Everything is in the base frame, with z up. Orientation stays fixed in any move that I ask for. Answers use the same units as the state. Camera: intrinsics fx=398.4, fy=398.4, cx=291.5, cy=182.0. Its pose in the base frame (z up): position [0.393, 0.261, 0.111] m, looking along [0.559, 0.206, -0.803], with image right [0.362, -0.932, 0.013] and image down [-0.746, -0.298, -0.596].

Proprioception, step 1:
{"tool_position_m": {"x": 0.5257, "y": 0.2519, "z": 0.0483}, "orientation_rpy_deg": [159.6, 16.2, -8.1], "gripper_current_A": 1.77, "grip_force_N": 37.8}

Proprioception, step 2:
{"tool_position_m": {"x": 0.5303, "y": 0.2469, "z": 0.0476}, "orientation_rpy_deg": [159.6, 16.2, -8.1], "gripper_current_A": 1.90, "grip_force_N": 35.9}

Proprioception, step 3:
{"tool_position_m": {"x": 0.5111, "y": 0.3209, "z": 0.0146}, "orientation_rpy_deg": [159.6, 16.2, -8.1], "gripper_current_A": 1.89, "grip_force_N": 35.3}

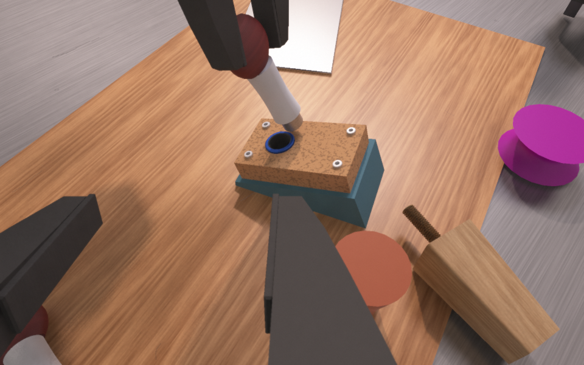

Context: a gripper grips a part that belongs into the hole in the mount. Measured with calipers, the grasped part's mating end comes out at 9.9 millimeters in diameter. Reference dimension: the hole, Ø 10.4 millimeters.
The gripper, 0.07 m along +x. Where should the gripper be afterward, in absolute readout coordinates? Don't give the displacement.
{"x": 0.5811, "y": 0.3209, "z": 0.0146}
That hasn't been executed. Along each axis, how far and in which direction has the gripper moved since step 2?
{"x": -0.0192, "y": 0.0740, "z": -0.0330}
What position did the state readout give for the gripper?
{"x": 0.5111, "y": 0.3209, "z": 0.0146}
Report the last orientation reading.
[159.6, 16.2, -8.1]
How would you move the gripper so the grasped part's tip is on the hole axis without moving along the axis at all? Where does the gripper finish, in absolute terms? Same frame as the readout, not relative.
{"x": 0.5023, "y": 0.3255, "z": 0.0133}
